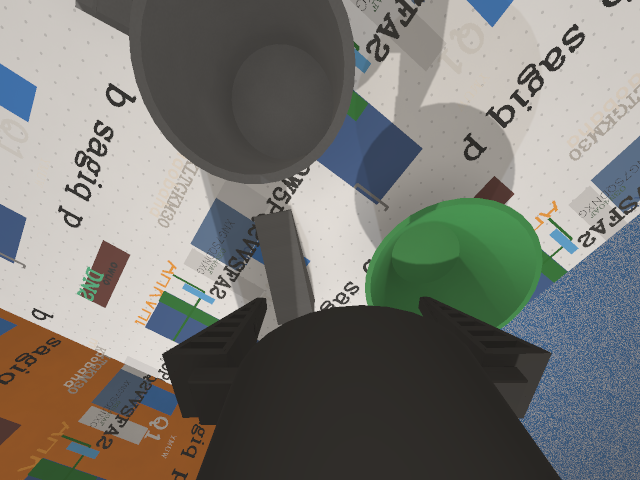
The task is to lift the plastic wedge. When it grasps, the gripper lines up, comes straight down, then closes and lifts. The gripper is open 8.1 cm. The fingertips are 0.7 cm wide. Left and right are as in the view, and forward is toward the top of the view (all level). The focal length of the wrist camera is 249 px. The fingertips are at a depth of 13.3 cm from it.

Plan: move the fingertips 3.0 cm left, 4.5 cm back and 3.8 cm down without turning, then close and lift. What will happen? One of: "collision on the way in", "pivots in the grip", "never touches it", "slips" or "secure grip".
never touches it

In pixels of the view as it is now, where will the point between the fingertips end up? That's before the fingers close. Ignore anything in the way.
(295, 321)
